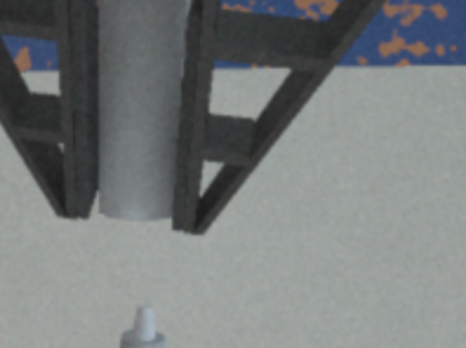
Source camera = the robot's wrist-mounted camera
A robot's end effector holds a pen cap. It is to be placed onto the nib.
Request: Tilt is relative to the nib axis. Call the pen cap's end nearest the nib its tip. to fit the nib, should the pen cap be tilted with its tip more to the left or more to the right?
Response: left
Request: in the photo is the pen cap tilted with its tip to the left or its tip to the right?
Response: right
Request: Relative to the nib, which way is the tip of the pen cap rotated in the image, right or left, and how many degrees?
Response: Right, 2 degrees
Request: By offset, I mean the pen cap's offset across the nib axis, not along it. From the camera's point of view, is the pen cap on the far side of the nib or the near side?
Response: The near side
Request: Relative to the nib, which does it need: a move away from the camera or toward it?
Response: away
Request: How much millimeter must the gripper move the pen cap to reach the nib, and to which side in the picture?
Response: 2 mm to the right
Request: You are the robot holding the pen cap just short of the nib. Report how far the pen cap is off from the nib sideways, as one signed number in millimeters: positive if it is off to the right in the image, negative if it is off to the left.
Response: -2 mm
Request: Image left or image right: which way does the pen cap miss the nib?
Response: Image left
